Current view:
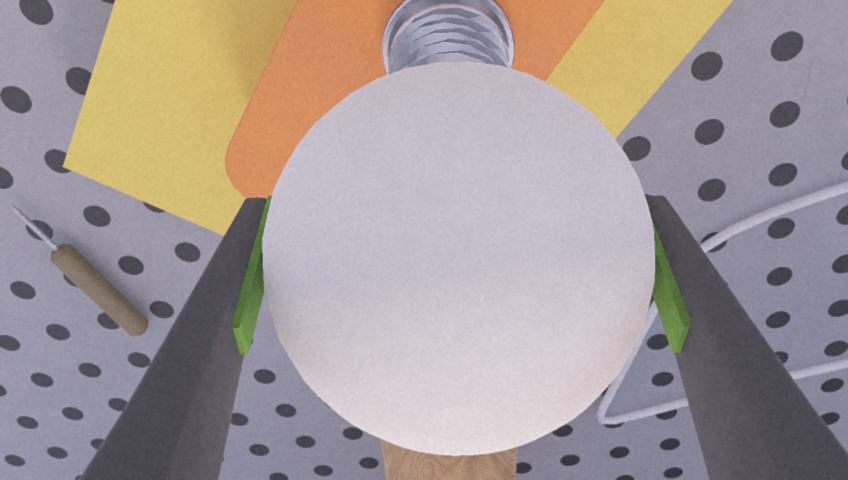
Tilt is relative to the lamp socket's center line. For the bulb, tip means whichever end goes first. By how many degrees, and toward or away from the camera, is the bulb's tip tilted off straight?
7 degrees, toward the camera.
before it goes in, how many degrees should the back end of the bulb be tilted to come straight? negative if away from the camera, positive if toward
+7°
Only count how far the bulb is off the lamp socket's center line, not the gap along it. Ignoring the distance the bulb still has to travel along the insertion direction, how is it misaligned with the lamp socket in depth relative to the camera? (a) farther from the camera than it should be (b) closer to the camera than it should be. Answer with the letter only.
b
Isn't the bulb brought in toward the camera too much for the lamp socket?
Yes
